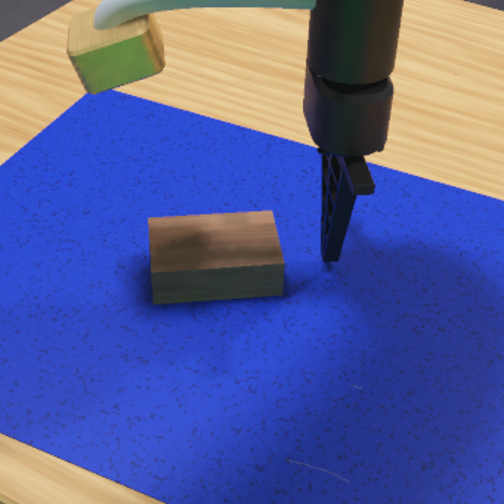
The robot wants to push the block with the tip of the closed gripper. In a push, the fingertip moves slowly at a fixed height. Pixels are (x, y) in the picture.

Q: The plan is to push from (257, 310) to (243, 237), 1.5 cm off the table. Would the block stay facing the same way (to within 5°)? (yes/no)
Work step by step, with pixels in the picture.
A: In the picture, it goes mostly up.
The center of mass is at (214, 256). Projected to the push's height, it's at (214, 251).
The push's line passes right of the center of mass.
Pushing up, right of the center of mass, turns it counterclockwise.
Answer: no
